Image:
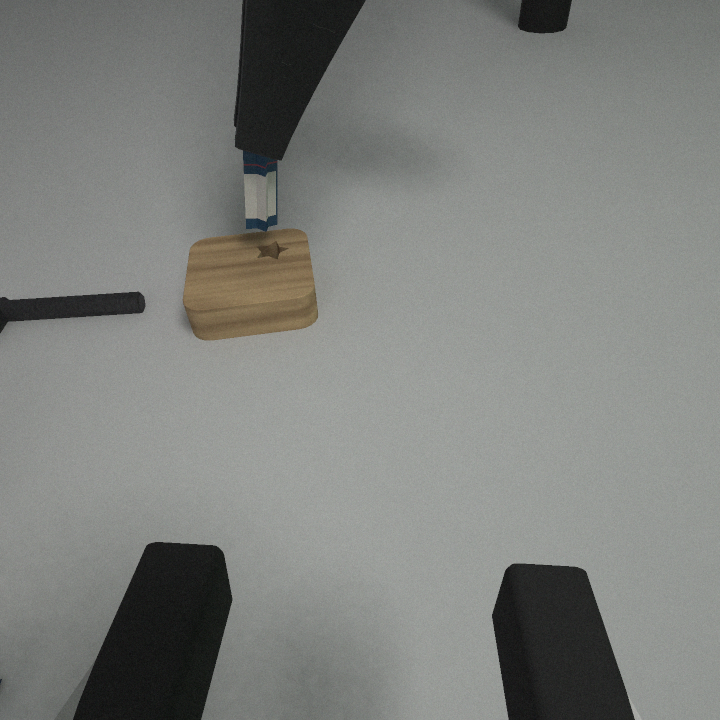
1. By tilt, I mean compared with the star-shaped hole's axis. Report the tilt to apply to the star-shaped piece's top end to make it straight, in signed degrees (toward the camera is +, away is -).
+3°
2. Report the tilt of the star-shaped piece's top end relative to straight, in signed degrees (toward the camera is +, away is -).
-3°
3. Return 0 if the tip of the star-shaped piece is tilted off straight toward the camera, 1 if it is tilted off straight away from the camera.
0
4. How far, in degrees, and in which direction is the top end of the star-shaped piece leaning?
9° to the right
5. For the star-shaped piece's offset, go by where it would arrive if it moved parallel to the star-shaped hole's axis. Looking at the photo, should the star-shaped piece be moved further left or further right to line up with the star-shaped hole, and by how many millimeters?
Further right, 3 mm
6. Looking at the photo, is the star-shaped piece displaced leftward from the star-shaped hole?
Yes
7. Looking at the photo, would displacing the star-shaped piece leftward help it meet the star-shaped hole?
No
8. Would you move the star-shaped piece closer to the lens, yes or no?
Yes
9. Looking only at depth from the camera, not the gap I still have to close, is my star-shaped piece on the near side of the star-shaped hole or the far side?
It's on the far side.
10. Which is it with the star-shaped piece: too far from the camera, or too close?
Too far from the camera, 4 mm.
